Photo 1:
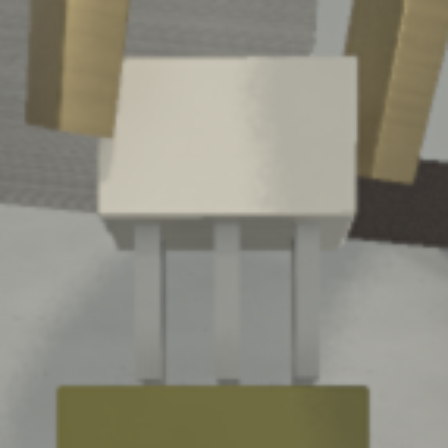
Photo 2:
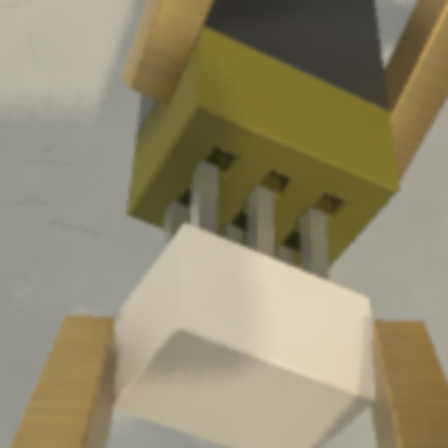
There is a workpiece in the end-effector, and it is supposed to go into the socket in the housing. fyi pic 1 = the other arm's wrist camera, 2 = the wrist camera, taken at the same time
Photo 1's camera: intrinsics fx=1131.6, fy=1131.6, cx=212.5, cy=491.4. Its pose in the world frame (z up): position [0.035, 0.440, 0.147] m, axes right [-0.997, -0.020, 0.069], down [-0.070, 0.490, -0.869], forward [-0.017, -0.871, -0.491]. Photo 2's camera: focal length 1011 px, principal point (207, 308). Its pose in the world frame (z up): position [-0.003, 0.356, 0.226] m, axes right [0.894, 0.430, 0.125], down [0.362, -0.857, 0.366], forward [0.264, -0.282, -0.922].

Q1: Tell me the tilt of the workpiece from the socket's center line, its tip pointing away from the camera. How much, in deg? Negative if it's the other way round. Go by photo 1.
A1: 0

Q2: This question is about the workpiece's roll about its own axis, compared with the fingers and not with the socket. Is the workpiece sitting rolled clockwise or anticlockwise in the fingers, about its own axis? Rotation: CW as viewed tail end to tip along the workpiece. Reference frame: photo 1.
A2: Clockwise
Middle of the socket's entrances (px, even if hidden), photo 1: (213, 393)
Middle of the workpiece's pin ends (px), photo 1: (227, 382)
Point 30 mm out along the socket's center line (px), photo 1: (213, 101)
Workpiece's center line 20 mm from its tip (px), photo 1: (227, 190)
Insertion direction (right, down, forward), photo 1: [0.00, 1.00, 0.01]
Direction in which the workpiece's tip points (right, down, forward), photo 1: [0.00, 1.00, 0.01]
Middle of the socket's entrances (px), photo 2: (260, 204)
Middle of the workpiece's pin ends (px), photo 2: (244, 213)
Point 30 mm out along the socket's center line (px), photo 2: (260, 388)
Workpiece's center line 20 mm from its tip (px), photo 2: (243, 330)
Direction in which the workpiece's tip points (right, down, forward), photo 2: [0.03, -0.76, 0.65]
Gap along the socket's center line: 1.2 mm
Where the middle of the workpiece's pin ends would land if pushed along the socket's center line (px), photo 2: (245, 207)
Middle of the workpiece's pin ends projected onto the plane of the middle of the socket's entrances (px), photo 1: (227, 394)
